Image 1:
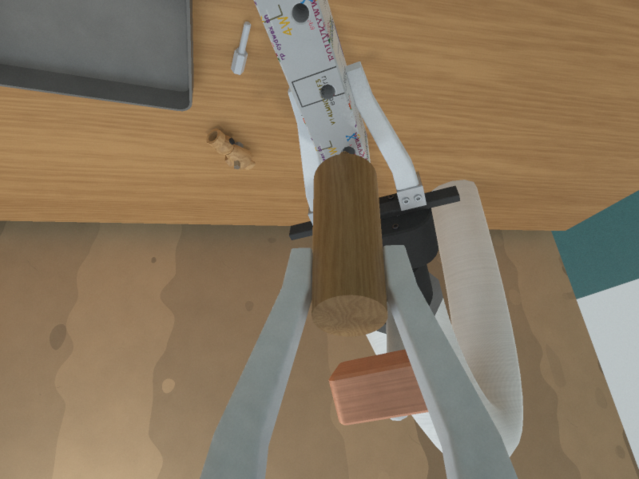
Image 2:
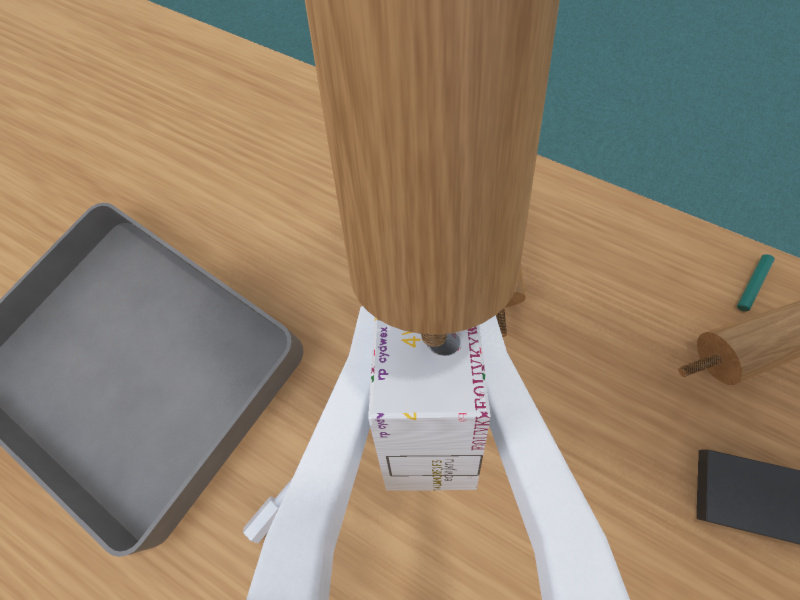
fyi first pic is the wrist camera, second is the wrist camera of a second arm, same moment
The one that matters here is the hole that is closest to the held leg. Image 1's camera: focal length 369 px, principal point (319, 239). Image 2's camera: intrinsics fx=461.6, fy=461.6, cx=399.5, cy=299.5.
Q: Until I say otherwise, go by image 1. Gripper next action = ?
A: Move the held leg 0.24 cm to the right and 0.06 cm nearer to the camera. Then slide it straight in.
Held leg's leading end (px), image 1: (344, 155)
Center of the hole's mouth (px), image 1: (348, 153)
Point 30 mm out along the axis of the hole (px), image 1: (350, 186)
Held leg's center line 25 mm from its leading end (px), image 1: (345, 183)
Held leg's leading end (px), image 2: (434, 336)
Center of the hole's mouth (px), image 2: (444, 340)
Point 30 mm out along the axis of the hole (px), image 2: (446, 245)
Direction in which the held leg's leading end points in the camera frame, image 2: [0.06, 0.65, 0.76]
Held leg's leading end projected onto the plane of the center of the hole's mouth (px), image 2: (434, 340)
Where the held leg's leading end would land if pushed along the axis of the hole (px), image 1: (344, 154)
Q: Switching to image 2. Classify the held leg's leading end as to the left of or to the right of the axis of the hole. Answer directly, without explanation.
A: Left
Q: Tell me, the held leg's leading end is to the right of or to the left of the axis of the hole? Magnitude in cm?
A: 0.25 cm left
